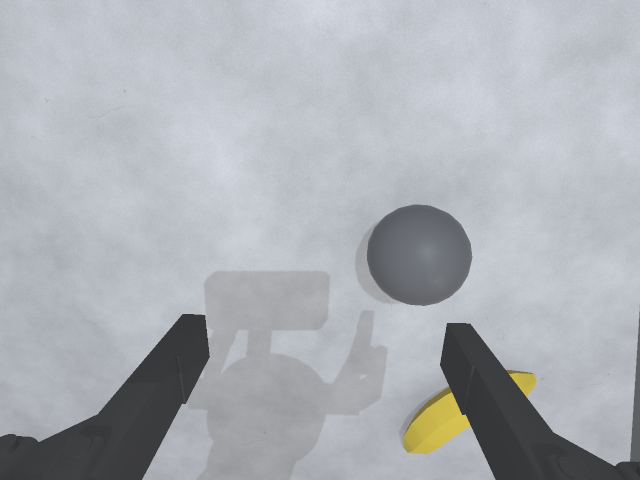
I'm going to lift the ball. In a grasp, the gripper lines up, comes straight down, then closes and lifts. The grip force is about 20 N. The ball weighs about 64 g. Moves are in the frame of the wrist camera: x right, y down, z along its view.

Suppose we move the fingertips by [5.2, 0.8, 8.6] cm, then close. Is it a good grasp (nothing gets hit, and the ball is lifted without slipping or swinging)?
No
